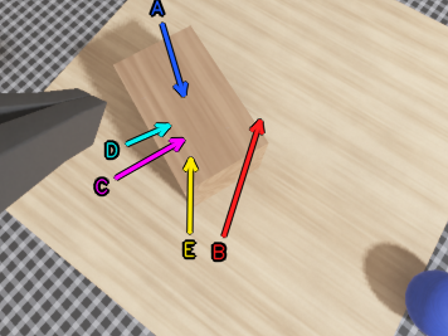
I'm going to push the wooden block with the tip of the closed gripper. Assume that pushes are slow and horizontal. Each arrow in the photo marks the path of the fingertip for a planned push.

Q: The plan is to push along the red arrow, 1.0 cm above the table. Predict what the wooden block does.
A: It slides, and turns counterclockwise by about 25° (seen from above).
